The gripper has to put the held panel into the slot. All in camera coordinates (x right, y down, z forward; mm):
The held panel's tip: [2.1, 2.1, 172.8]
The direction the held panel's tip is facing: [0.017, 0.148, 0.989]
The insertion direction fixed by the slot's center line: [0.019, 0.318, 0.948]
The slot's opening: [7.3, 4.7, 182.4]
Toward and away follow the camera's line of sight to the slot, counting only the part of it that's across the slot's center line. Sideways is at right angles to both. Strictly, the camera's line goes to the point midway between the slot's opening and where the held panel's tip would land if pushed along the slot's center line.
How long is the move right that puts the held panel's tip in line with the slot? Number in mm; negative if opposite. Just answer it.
5.0

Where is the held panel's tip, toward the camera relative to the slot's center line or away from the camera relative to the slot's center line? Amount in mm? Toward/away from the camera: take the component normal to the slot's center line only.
toward, 0.8 mm

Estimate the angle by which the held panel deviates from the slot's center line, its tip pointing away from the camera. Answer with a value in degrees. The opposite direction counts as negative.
10

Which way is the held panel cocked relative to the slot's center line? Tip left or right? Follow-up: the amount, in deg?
0°
